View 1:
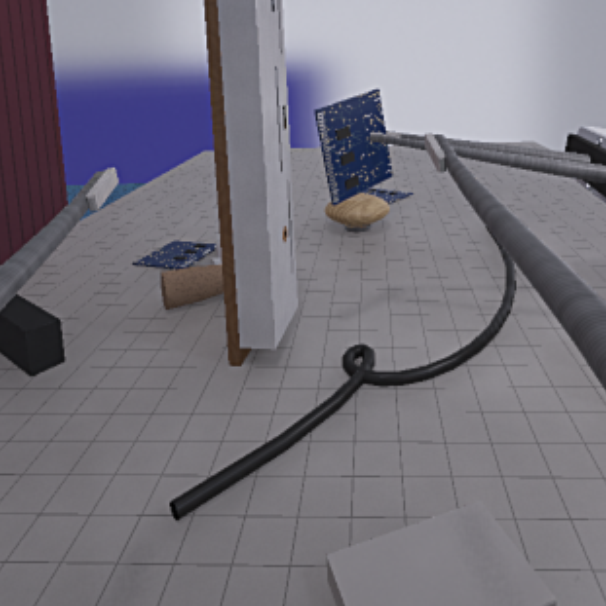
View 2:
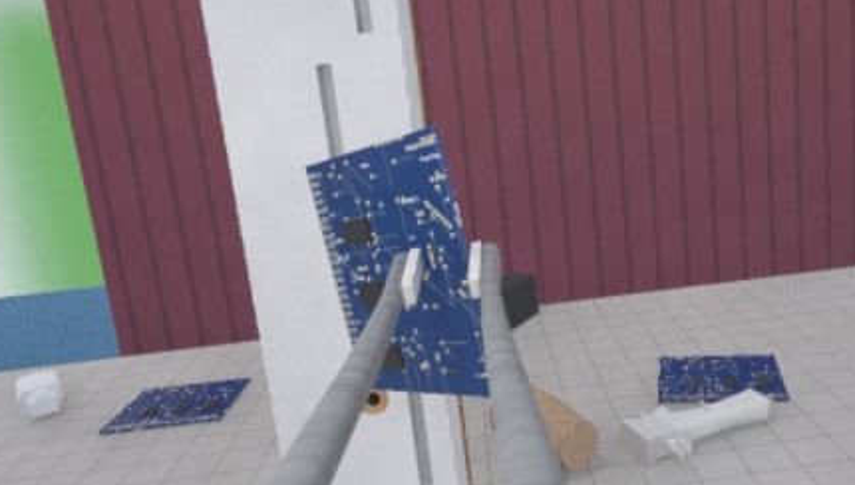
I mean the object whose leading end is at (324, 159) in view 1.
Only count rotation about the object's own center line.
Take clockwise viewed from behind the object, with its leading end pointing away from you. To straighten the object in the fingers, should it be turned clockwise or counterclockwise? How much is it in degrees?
10 deg clockwise
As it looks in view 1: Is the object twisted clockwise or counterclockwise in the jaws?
Clockwise
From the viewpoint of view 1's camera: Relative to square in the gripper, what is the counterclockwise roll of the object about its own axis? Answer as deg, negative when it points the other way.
-10
